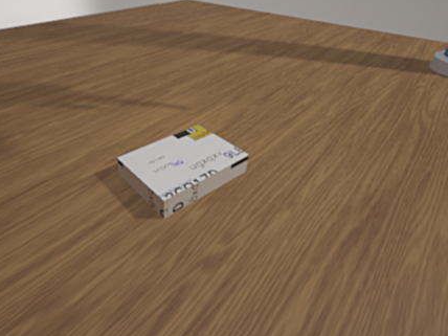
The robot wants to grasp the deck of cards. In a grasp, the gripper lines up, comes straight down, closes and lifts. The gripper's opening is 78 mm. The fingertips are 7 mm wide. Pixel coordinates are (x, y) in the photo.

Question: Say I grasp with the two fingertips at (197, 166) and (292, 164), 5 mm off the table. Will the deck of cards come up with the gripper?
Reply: No
